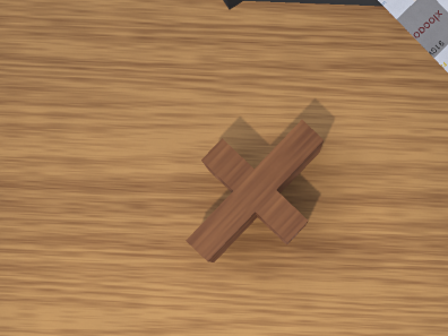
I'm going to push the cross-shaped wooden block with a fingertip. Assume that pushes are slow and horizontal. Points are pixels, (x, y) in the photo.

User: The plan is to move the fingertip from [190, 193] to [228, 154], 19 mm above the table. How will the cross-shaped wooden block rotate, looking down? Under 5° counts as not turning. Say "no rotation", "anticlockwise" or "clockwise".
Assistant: clockwise
